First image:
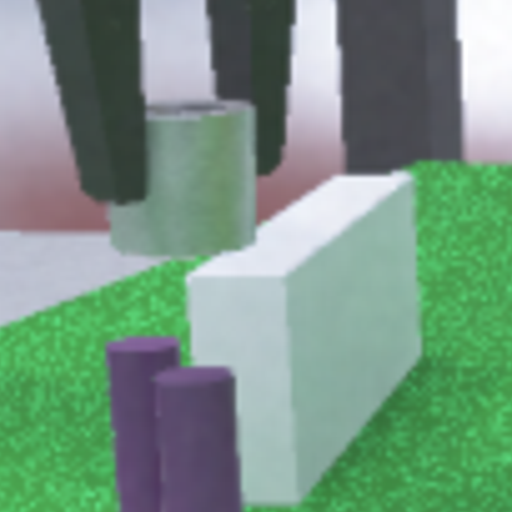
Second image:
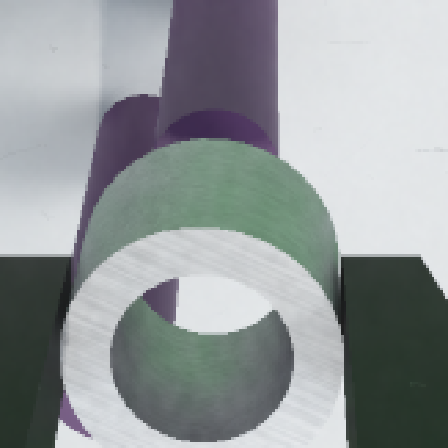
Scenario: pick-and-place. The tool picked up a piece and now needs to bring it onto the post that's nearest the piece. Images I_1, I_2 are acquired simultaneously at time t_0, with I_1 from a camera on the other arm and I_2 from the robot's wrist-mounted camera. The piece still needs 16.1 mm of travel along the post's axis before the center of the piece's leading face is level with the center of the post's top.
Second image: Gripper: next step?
It's lined up and straight, so guide it straight on.
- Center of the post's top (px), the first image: [194, 374]
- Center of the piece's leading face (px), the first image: [184, 244]
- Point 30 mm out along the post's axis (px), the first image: [176, 127]
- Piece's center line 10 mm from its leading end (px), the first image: [180, 160]
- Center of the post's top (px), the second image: [214, 169]
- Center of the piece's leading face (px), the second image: [211, 258]
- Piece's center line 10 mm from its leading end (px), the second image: [205, 318]
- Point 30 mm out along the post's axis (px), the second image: [203, 351]
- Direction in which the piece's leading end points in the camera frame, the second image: [0.01, -0.39, 0.92]
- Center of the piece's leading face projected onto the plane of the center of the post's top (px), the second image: [216, 169]
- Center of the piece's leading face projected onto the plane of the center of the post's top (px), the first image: [193, 375]
